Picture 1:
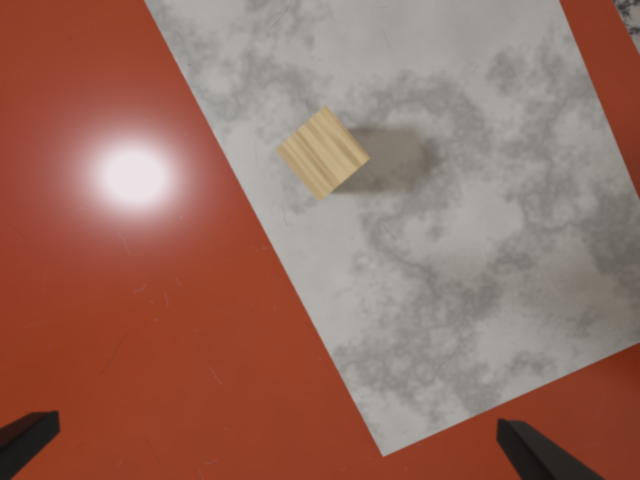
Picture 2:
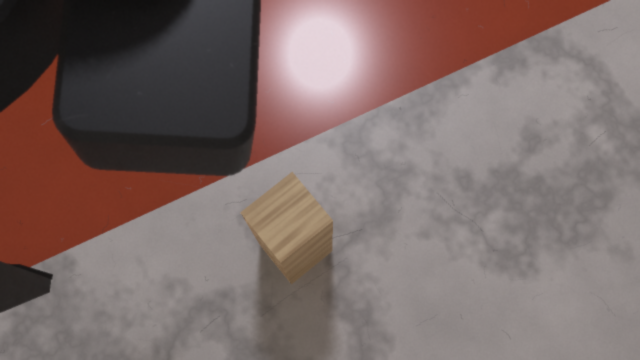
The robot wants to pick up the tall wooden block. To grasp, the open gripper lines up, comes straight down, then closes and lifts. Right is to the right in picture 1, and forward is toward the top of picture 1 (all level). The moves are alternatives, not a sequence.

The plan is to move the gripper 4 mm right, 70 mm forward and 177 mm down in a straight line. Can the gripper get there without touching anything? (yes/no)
yes

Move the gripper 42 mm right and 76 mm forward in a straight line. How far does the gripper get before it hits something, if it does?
All the way

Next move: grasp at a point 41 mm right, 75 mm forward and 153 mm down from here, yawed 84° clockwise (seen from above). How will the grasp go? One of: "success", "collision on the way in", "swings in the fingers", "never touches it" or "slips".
never touches it
